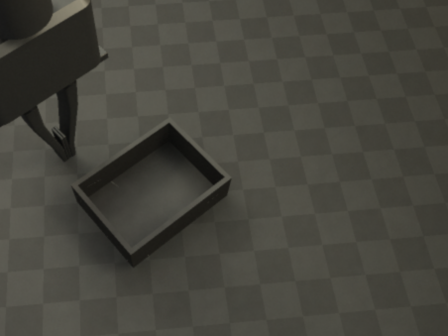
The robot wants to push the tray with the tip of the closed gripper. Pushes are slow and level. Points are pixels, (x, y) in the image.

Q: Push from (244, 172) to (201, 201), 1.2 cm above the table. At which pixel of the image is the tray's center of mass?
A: (152, 192)

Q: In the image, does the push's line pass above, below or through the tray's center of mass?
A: Below it

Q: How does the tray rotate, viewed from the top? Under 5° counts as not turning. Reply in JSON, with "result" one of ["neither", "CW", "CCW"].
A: {"result": "CW"}
